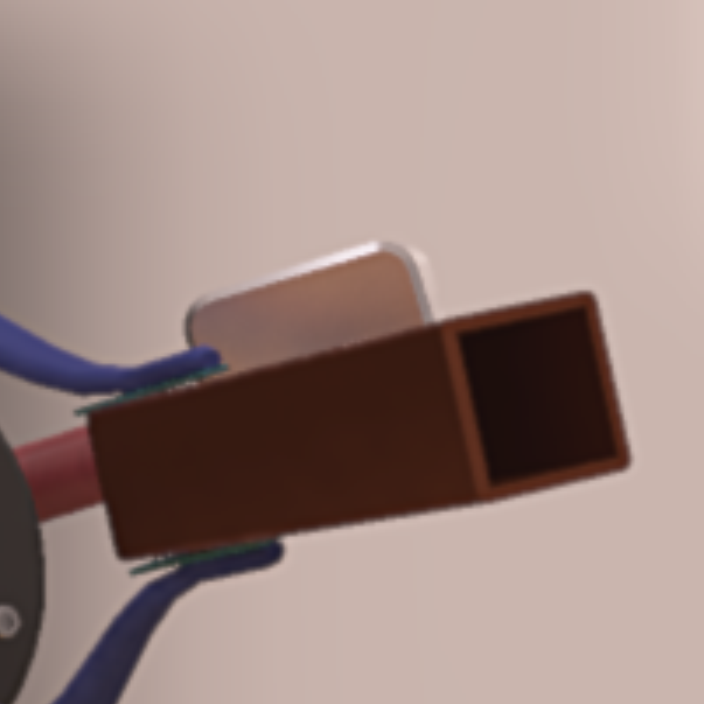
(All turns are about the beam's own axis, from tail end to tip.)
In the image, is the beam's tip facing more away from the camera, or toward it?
toward
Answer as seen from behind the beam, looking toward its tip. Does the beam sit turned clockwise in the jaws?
no
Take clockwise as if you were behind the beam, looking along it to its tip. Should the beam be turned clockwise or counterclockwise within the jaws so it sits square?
clockwise
